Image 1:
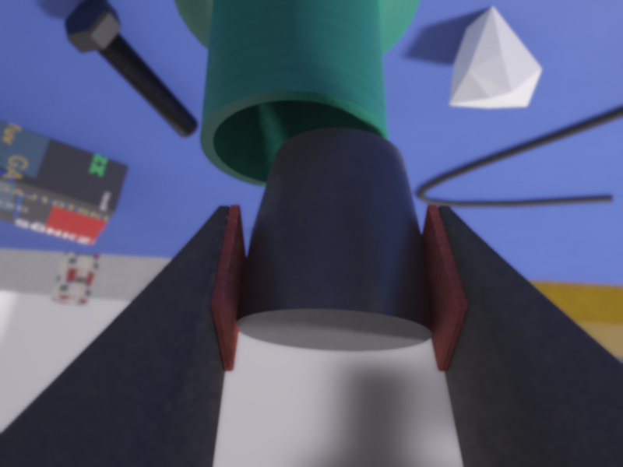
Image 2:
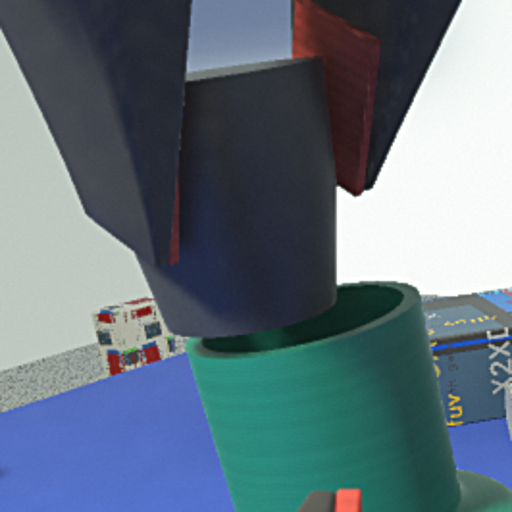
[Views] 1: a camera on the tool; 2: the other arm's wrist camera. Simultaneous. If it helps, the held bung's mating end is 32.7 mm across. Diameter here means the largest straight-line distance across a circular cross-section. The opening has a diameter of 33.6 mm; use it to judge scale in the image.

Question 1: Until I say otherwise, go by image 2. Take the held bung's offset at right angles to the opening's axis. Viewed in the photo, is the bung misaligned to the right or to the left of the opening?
Left
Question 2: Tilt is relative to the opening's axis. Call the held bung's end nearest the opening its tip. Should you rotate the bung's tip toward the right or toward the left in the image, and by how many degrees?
Toward the right, 4°
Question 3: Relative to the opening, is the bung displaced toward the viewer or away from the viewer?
Toward the viewer
